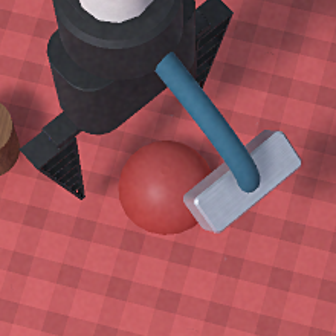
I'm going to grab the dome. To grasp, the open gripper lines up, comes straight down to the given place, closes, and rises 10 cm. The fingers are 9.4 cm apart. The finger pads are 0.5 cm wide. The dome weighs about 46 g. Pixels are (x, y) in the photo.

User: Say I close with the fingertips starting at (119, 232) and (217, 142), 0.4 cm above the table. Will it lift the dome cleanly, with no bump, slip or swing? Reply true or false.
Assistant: true
